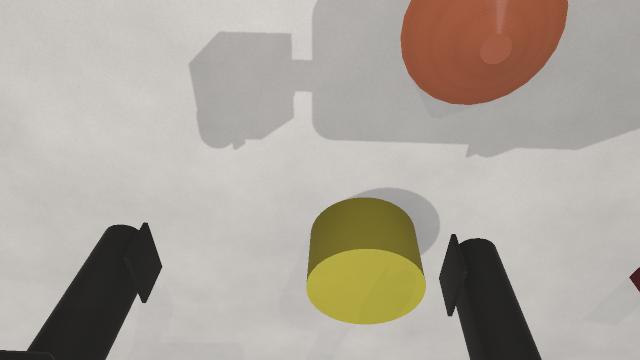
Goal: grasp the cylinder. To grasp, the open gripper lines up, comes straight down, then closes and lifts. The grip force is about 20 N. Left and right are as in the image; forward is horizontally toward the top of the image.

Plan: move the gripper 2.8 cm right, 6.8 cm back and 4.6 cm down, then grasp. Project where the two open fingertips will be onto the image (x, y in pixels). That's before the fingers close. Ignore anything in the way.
(270, 273) and (456, 281)

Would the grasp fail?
No

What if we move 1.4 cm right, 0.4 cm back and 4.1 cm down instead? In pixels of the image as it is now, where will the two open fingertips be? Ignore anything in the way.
(225, 181) and (456, 189)

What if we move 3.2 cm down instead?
(185, 186) and (428, 194)
